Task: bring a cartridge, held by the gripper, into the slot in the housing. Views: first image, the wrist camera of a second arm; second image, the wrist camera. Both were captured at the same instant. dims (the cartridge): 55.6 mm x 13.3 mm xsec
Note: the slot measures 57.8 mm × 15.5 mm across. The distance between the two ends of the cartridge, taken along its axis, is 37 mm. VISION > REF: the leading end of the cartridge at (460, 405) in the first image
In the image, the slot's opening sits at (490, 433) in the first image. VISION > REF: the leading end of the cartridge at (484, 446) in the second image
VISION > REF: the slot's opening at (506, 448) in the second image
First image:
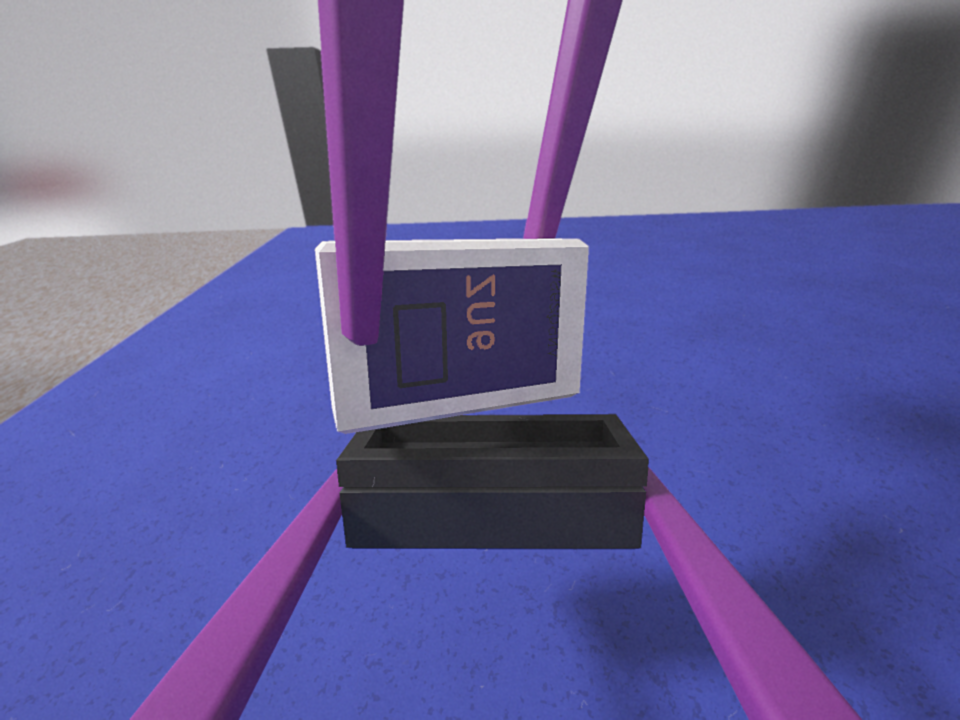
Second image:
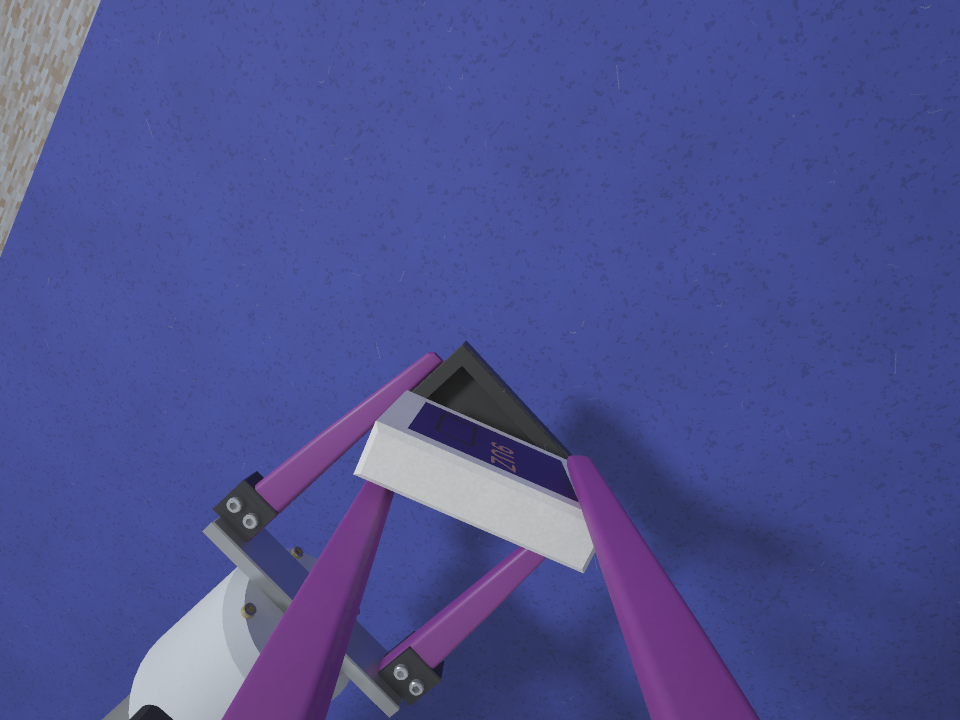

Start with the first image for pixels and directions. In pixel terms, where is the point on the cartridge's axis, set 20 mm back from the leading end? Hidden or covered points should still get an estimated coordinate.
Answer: (459, 320)
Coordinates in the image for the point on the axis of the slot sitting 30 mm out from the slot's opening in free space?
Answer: (489, 310)
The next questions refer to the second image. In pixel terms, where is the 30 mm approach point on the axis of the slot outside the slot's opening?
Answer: (510, 483)
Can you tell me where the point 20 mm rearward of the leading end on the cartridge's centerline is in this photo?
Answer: (483, 471)
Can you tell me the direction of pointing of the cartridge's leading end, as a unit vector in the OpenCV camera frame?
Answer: [0.03, -0.13, 0.99]
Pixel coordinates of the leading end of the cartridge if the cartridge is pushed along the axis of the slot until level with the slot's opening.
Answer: (485, 438)
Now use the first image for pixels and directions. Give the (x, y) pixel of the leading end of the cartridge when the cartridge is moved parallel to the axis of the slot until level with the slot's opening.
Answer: (462, 438)
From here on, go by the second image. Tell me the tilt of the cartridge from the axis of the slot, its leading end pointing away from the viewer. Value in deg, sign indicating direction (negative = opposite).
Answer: -2
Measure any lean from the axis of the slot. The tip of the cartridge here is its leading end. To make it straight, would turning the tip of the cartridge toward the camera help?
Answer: No
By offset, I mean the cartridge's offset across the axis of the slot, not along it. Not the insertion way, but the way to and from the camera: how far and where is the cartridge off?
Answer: 3.4 mm too close to the camera
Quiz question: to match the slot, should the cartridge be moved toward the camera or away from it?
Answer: Away from it
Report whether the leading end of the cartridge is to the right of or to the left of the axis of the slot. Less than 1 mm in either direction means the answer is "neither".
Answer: left
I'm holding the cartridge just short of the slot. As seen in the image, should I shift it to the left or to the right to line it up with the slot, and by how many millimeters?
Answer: To the right, 6.5 mm
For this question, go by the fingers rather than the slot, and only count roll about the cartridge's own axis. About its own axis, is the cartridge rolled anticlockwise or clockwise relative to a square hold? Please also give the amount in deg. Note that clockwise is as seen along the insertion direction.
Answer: 25° clockwise
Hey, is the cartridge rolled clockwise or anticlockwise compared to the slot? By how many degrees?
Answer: 23° anticlockwise
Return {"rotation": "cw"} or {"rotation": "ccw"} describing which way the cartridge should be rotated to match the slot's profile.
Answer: {"rotation": "cw"}
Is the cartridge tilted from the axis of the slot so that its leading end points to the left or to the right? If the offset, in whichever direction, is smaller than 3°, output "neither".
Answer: neither
